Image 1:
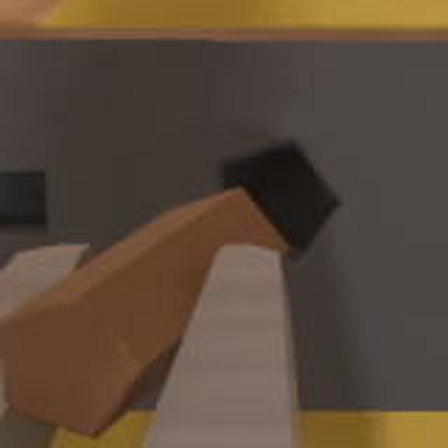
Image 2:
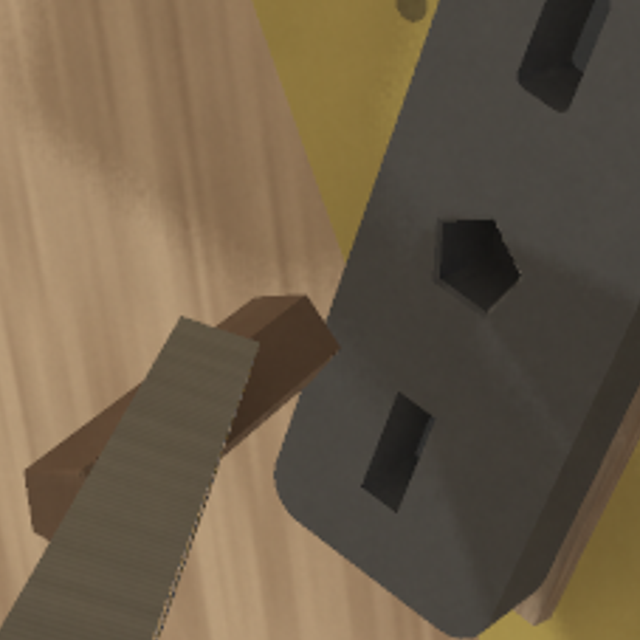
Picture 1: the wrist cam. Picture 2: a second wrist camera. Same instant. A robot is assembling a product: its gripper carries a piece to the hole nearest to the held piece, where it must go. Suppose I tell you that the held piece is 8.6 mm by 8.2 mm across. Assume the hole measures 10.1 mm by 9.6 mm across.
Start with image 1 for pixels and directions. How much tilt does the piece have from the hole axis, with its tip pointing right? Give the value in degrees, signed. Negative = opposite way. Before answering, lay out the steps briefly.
Tip at (226, 246)
20 mm back along its center line: (125, 322)
If it were straight, that would be at (141, 269)
The difference has a component of 19.5 px left
At about 16.52 px/mm, that's 19.5 / 16.52 = 1.2 mm
Its back end leans asin(1.2 / 20) = 3° that way, so its tip points right
Answer: +3
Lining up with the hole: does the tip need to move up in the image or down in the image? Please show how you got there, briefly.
Tip at (226, 246), hole at (274, 202)
Gap along the axis ≈ 30.6 mm
Pushed straight in, it lands at (322, 221)
Its miss has a component of 18.3 px down in the image
Scale that way ≈ 12.01 px/mm
Offset = 18.3 / 12.01 = 1.5 mm
Answer: Up
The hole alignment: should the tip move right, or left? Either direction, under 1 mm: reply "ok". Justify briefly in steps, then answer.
Tip at (226, 246), hole at (274, 202)
Gap along the axis ≈ 30.6 mm
Pushed straight in, it lands at (322, 221)
Its miss has a component of 47.5 px right
Scale that way ≈ 12.06 px/mm
Offset = 47.5 / 12.06 = 3.9 mm
Answer: Left
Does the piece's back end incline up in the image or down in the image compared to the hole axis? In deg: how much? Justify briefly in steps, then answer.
Tip at (226, 246)
20 mm back along its center line: (125, 322)
If it were straight, that would be at (141, 269)
The difference has a component of 53.1 px down in the image
At about 16.36 px/mm, that's 53.1 / 16.36 = 3.2 mm
Its back end leans asin(3.2 / 20) = 9° that way, so its tip points up in the image
Answer: 9 deg down
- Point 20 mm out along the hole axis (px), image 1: (210, 216)
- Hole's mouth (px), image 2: (473, 263)
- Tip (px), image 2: (295, 333)
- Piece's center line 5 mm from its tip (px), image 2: (262, 360)
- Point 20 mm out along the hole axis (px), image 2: (347, 322)
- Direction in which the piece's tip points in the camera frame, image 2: [0.33, -0.48, 0.81]
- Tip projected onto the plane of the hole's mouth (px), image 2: (498, 239)
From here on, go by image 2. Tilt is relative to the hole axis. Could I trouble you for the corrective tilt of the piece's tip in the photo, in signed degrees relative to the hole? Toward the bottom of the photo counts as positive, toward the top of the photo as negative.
+10°
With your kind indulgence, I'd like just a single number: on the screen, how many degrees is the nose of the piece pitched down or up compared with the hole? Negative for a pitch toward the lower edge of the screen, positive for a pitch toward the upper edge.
+10°
